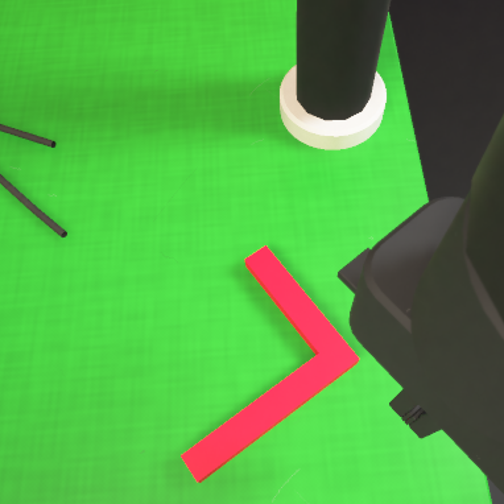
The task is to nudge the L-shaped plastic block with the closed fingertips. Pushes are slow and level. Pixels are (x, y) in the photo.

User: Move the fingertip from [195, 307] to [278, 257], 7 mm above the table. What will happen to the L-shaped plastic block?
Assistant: It slides, and turns clockwise by about 20° (seen from above).
